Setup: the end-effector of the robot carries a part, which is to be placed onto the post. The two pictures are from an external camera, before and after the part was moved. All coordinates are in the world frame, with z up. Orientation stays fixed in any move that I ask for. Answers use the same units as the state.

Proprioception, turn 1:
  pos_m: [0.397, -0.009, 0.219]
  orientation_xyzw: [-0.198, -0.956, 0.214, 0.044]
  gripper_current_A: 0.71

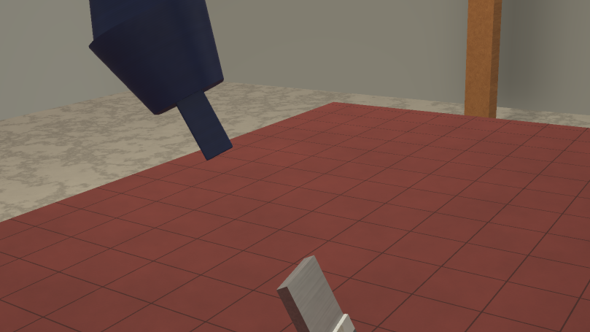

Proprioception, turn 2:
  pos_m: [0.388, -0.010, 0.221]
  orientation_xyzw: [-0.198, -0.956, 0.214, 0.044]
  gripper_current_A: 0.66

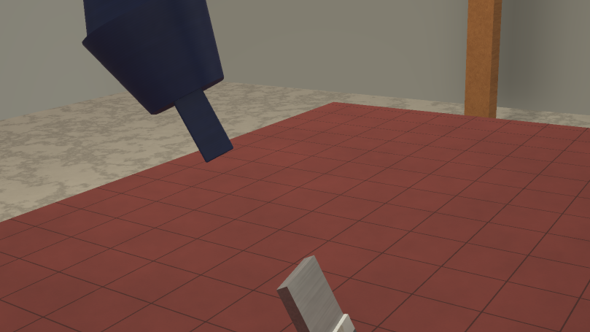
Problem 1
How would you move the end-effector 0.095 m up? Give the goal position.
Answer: [0.388, -0.010, 0.316]
